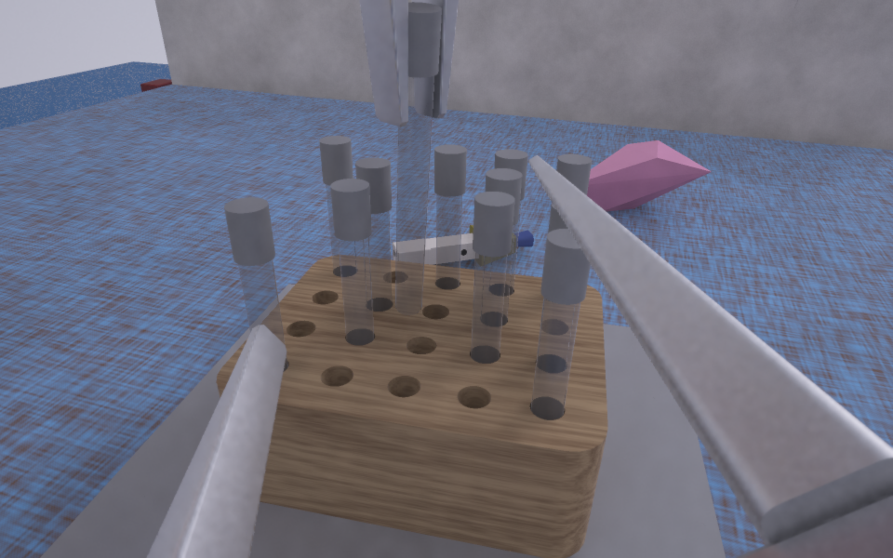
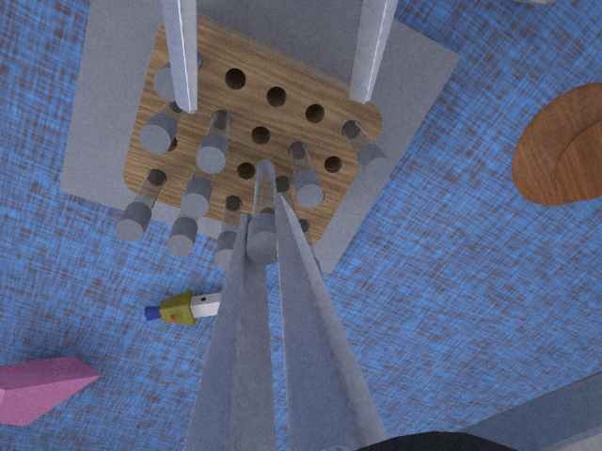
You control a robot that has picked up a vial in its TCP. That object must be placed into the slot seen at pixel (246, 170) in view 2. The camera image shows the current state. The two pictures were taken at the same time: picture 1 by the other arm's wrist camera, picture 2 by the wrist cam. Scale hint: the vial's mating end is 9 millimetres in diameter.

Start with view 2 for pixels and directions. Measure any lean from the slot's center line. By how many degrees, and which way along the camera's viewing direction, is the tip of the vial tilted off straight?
8.3° away from the camera
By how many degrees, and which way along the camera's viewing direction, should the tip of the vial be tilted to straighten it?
8.3° toward the camera
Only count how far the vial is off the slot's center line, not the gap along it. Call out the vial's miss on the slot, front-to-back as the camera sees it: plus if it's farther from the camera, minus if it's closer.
-4.5 mm
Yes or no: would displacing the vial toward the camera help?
No
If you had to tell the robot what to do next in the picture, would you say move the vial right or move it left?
I'd say move it left.
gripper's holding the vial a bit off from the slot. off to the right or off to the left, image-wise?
to the right
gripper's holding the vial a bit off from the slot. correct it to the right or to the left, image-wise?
to the left
